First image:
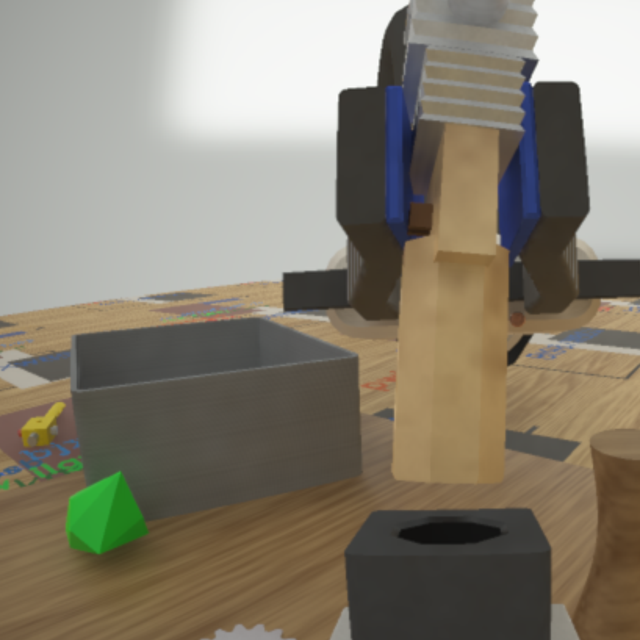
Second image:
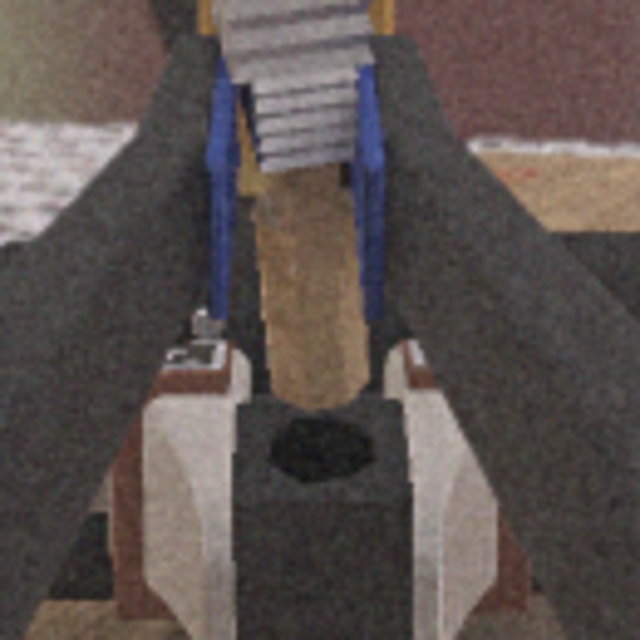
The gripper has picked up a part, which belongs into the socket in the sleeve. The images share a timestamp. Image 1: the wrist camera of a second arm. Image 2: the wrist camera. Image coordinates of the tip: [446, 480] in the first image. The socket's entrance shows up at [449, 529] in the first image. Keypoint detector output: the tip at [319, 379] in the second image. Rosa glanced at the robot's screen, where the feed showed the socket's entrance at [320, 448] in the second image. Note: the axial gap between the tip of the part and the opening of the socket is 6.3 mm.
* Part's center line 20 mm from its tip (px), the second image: [307, 236]
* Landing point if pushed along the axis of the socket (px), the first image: [448, 539]
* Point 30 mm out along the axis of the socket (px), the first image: [444, 258]

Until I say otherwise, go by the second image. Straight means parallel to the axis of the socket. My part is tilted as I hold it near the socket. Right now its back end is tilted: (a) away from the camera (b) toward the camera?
b

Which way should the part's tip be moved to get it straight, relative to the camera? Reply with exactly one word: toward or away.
toward

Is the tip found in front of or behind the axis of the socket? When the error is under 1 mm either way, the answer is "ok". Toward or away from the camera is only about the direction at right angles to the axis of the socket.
Behind

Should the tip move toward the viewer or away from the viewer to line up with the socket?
Toward
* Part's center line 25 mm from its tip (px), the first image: [455, 245]

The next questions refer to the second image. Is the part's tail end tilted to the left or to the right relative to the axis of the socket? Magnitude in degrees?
3° left
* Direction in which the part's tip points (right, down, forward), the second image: [0.07, 0.89, 0.45]
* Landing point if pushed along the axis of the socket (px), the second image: [320, 425]

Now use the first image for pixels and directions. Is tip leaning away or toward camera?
toward

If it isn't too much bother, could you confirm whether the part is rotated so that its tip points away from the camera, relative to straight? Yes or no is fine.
No

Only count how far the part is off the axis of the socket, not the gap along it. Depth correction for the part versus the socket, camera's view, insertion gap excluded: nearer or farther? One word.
farther

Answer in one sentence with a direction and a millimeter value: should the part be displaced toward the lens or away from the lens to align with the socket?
It should be displaced 4.5 mm away from the lens.
